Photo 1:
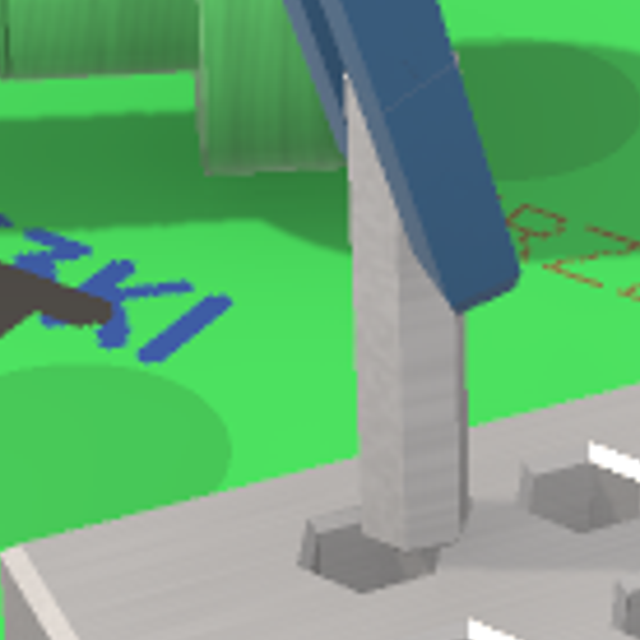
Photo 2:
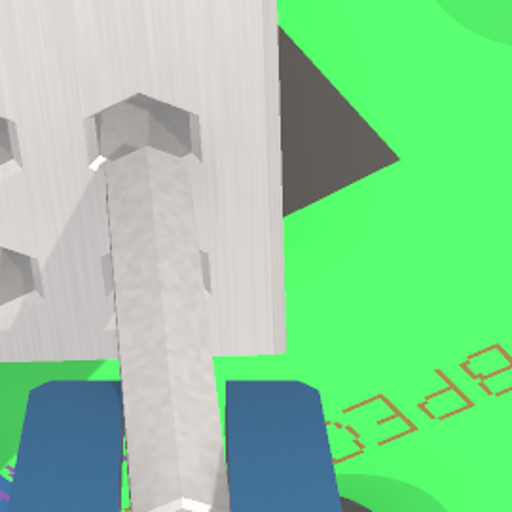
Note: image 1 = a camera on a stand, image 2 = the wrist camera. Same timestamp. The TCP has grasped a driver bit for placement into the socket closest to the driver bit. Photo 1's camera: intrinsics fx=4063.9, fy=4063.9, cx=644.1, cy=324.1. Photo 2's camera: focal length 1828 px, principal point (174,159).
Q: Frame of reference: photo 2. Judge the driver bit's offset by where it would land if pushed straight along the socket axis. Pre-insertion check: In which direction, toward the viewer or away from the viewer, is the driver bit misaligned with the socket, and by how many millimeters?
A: Away from the viewer, 2.9 mm
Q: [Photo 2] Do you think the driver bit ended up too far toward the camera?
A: No
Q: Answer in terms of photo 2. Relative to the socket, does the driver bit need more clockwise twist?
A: No.
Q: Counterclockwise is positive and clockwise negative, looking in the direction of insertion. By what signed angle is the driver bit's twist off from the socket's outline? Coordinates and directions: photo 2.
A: -3.5°
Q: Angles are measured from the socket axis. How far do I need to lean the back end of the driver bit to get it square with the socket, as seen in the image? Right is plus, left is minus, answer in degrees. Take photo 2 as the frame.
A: -5.4°
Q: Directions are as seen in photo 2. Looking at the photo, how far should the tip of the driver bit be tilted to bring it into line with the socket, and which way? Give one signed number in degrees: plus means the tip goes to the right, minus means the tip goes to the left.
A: 5.4°
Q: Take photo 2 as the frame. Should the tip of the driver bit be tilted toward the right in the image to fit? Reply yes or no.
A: yes
